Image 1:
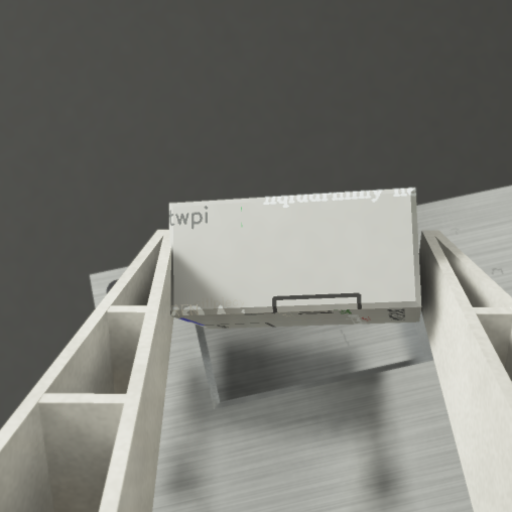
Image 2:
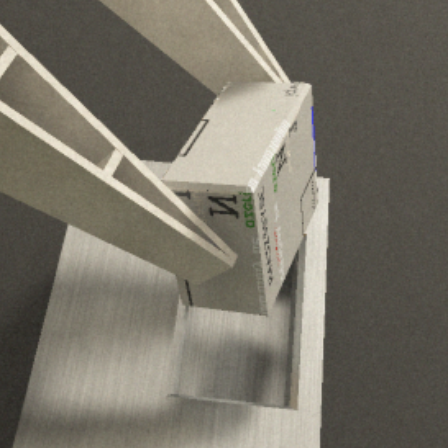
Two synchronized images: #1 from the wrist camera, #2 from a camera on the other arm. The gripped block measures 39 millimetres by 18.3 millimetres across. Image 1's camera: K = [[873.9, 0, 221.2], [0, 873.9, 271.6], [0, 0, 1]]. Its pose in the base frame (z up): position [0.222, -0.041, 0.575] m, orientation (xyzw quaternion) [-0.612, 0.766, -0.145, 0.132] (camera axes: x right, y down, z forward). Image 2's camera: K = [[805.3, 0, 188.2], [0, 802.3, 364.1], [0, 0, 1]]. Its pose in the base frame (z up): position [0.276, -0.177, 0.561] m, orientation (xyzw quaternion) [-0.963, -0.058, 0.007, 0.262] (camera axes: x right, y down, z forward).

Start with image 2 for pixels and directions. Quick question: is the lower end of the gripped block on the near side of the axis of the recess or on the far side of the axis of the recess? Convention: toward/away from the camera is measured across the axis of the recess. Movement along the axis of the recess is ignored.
far side
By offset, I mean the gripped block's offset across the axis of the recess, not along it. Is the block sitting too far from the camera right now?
Yes
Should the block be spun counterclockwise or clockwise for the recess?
Counterclockwise
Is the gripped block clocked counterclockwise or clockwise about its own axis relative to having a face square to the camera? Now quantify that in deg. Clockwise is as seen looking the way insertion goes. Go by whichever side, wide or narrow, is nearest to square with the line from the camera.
clockwise, 22.0°
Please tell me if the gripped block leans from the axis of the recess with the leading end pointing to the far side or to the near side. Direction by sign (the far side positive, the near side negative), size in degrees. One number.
-13.5
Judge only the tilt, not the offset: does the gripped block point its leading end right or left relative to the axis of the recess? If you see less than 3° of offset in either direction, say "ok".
right
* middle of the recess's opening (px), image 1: x=316, y=315
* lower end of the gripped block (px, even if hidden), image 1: x=311, y=277
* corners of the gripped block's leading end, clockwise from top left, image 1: x=213, y=239, x=410, y=228, x=414, y=318, x=214, y=324
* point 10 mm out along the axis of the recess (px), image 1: x=320, y=298
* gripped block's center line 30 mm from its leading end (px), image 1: x=289, y=252
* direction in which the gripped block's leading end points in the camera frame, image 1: [0.21, 0.14, 0.97]
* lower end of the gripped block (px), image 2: x=254, y=254
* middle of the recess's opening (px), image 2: x=240, y=309
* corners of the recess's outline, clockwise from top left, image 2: x=196, y=228, x=300, y=238, x=290, y=403, x=172, y=390
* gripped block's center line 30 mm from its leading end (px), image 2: x=238, y=129
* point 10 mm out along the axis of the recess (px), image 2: x=243, y=284
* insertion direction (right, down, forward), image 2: [-0.02, 0.51, 0.86]
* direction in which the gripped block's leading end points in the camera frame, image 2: [0.16, 0.70, 0.69]
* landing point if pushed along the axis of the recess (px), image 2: x=247, y=303
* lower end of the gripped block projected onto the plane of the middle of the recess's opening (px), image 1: x=304, y=311
